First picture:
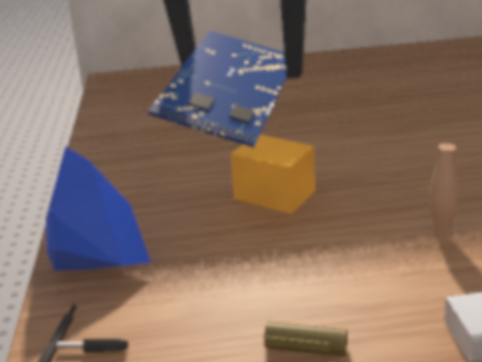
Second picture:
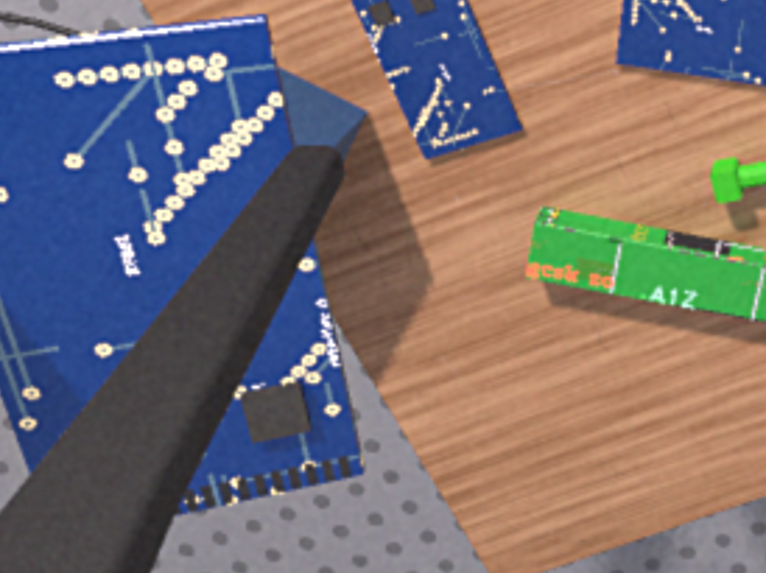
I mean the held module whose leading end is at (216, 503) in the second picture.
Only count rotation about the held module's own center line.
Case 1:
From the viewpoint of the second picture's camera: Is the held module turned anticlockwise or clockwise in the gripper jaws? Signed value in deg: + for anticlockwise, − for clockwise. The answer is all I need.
16

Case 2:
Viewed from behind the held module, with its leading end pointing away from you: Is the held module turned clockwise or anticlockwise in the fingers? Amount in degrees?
Anticlockwise, 16°
